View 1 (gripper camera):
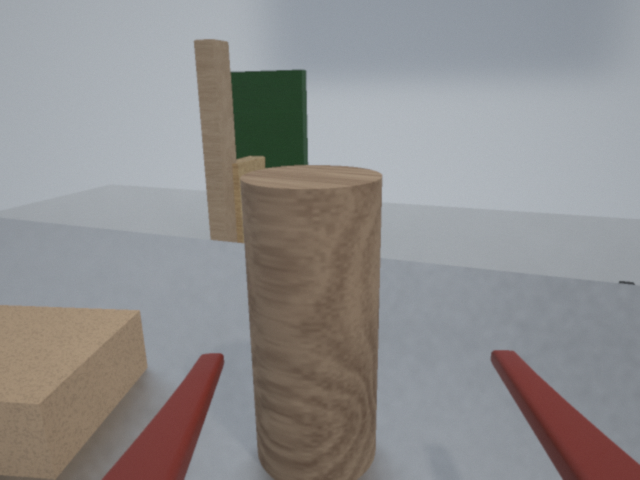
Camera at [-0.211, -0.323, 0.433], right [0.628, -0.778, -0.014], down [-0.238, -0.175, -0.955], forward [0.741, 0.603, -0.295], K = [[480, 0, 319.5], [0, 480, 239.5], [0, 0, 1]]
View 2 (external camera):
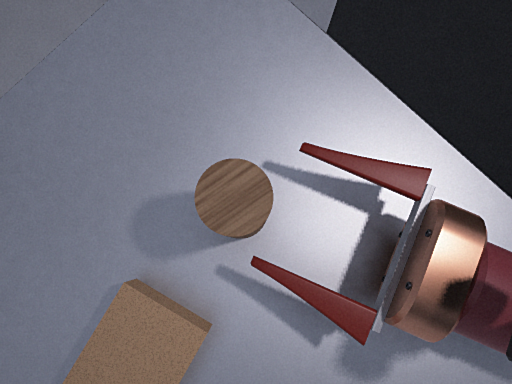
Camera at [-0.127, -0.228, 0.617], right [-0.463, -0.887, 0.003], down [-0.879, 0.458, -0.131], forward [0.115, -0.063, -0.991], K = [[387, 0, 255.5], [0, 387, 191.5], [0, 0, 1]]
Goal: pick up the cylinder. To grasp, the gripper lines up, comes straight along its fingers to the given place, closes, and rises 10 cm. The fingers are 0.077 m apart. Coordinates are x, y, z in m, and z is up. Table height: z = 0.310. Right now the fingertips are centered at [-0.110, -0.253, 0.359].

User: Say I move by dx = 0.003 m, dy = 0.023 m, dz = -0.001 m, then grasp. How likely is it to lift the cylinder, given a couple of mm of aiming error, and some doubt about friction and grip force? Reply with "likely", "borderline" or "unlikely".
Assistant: likely

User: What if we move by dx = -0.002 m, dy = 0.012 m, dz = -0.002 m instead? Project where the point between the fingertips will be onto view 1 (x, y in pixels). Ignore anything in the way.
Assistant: [320, 353]

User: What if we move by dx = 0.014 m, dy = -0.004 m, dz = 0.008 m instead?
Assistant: [395, 319]
